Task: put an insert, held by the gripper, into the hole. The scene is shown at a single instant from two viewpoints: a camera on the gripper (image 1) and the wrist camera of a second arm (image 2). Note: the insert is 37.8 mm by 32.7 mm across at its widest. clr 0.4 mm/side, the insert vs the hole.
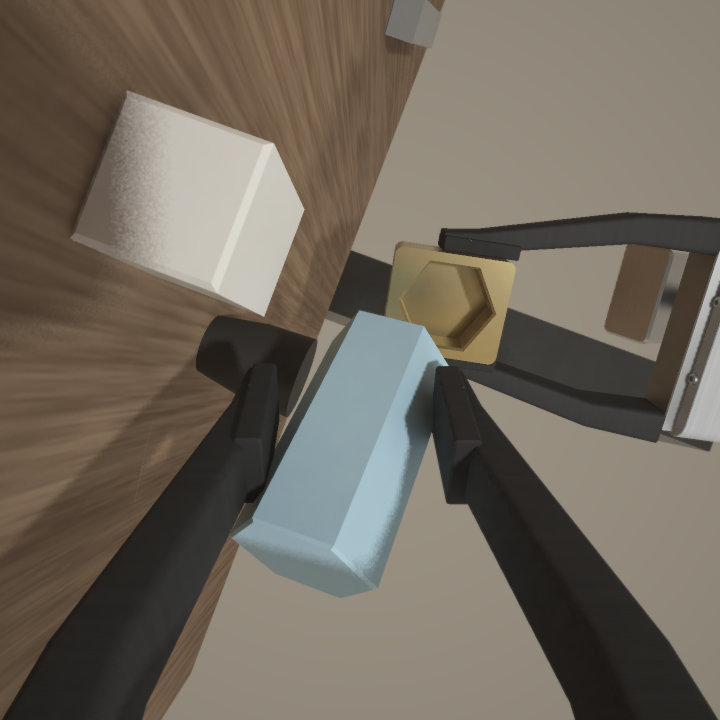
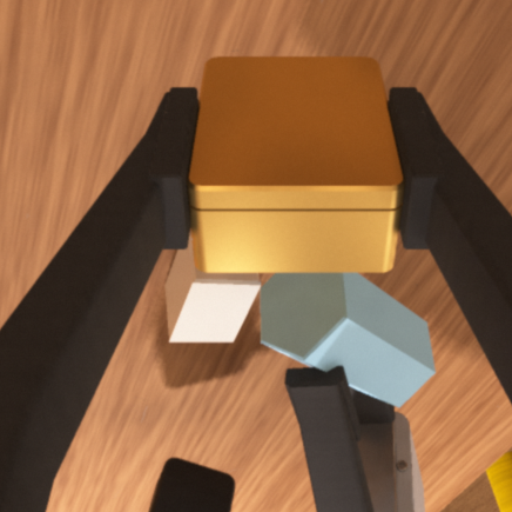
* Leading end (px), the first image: [391, 354]
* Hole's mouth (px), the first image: [446, 307]
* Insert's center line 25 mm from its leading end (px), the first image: [362, 420]
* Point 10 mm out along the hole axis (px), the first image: [449, 312]
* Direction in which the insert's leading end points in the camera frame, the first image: [0.35, -0.73, 0.59]
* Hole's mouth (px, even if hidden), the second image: [292, 193]
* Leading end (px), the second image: [299, 301]
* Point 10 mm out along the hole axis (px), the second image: [291, 223]
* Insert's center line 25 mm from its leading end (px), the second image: [338, 324]
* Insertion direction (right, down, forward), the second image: [0.00, -0.82, -0.58]
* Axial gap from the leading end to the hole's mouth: 69 mm
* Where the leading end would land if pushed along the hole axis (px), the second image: [304, 135]
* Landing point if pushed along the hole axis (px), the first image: [391, 307]
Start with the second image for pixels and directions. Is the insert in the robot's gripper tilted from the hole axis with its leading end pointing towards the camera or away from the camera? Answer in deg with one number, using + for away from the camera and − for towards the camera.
-18
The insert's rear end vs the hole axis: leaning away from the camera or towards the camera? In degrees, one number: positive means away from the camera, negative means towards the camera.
+18
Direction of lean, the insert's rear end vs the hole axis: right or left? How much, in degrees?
34 degrees right
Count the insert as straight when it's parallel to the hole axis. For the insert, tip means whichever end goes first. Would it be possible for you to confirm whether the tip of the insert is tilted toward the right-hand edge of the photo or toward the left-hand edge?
It is tilted toward the left-hand edge.
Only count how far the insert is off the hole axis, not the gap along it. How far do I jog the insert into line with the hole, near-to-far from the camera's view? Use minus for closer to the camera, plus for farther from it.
-23 mm
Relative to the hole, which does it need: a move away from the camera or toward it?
toward
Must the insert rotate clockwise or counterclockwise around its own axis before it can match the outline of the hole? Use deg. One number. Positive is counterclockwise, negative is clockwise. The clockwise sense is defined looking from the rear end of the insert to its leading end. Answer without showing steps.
-3
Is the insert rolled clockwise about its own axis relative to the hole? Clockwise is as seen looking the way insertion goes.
No
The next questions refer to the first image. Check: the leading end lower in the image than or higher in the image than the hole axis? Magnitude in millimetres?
1 mm lower
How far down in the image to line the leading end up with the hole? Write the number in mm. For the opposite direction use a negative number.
-1
